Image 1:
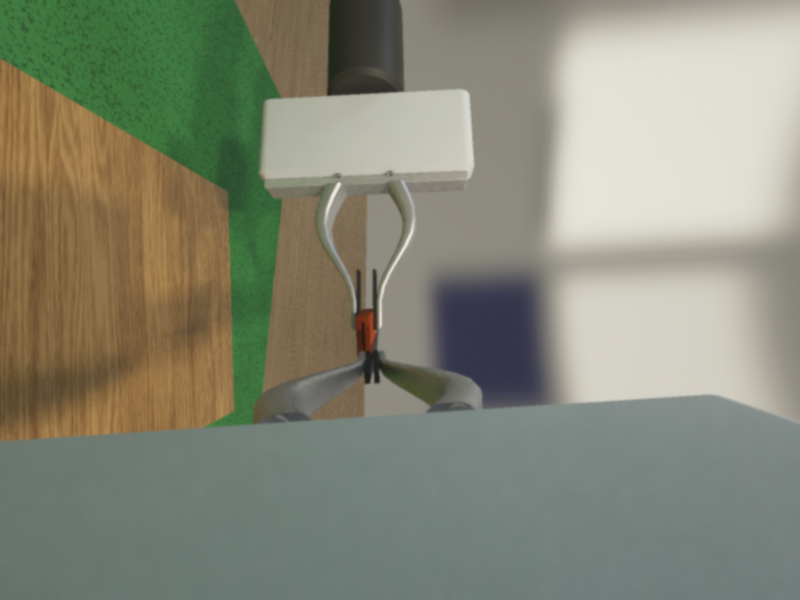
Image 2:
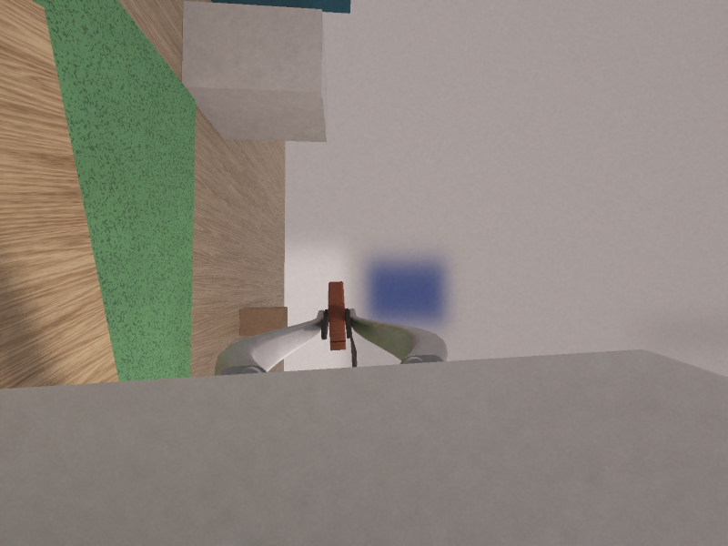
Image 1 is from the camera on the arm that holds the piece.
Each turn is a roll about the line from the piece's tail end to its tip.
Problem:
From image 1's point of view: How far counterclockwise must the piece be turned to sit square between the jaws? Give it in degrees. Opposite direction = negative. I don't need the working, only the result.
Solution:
6
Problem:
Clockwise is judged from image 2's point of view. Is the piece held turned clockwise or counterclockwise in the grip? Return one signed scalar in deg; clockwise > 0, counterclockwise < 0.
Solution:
-6
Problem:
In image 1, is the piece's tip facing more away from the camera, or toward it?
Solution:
away
